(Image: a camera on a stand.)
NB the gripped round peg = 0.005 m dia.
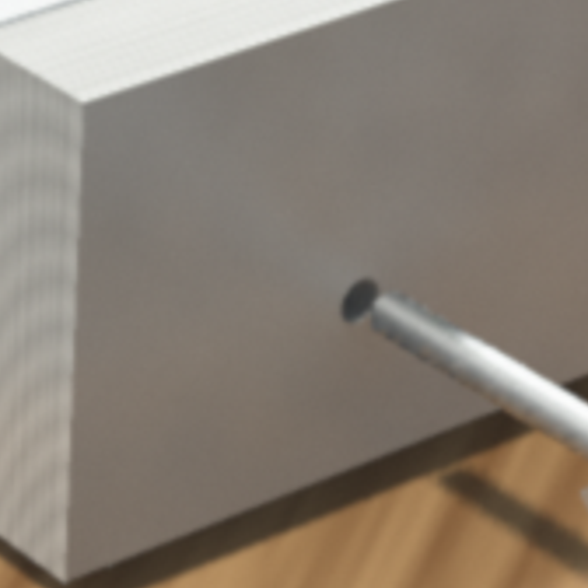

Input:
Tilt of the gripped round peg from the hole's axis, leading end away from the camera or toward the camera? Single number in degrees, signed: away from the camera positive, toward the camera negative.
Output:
0
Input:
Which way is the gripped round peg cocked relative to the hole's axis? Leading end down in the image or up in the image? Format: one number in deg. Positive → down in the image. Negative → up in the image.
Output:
0
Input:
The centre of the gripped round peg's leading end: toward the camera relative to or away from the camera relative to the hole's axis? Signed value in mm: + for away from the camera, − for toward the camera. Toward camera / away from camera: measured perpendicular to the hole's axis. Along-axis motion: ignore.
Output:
+2.4
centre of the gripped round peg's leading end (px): (383, 309)
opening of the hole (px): (360, 301)
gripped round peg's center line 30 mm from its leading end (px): (576, 425)
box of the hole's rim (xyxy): [341, 278, 379, 323]
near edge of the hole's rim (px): (346, 292)
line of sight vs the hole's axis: 51°
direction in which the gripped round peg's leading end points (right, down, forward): [-0.56, -0.45, 0.70]
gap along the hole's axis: 1.4 mm
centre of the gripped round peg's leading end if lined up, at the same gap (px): (368, 306)
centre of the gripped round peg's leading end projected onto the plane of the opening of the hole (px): (374, 304)
